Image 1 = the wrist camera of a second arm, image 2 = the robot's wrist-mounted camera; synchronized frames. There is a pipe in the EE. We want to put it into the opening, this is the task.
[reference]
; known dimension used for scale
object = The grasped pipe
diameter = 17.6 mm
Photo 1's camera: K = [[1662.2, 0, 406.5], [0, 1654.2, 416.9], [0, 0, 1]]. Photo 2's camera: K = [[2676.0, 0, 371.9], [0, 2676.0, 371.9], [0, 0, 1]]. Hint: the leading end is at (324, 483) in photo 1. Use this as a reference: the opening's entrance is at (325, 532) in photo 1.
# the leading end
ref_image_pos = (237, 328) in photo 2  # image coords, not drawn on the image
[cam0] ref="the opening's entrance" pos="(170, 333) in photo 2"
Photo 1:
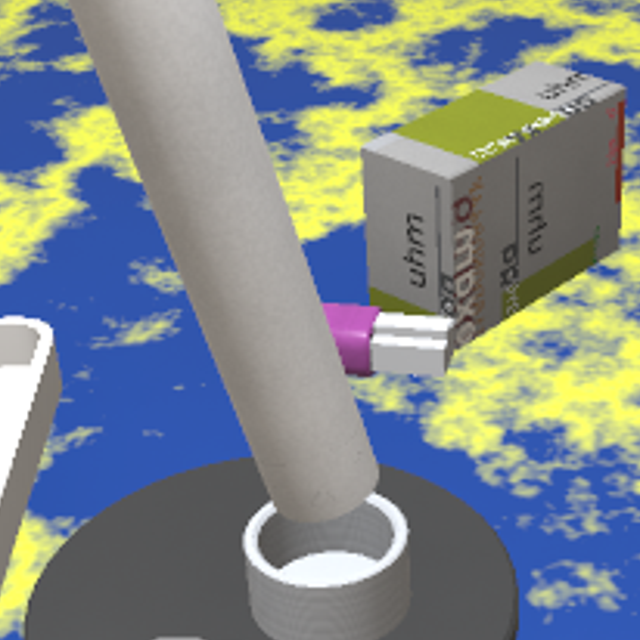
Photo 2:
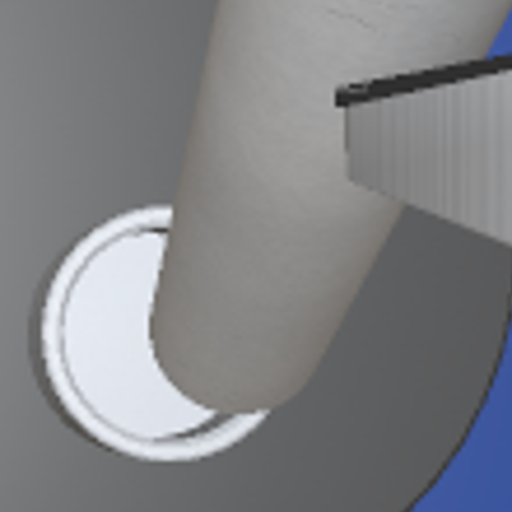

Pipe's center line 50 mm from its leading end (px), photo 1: (227, 225)
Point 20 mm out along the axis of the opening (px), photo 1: (316, 427)
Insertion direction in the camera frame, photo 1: [0.04, 0.83, 0.56]
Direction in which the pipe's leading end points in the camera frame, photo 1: [0.24, 0.75, 0.62]
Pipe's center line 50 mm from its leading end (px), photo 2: (286, 197)
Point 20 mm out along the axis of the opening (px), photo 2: (207, 330)
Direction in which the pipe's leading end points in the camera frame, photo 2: [-0.13, 0.20, 0.97]
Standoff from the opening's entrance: 5.3 mm
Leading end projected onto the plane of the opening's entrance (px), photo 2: (227, 328)
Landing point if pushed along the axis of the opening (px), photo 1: (327, 510)
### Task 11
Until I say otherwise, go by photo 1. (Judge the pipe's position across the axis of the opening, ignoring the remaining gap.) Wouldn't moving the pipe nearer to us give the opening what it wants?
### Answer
Yes
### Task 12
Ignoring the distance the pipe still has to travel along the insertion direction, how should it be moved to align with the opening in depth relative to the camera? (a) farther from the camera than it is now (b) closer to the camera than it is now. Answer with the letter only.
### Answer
b
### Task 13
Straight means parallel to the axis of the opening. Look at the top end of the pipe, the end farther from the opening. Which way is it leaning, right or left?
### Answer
Left
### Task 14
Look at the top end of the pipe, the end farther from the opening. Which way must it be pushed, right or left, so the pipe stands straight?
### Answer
Right
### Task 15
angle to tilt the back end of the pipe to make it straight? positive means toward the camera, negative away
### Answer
-4°
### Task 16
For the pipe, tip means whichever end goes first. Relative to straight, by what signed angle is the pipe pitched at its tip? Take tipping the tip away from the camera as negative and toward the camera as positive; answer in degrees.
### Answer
-4°
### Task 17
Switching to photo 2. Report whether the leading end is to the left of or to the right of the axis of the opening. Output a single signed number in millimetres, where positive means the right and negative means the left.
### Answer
5.8
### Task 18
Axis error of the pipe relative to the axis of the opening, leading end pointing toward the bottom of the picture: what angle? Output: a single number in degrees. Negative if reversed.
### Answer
11
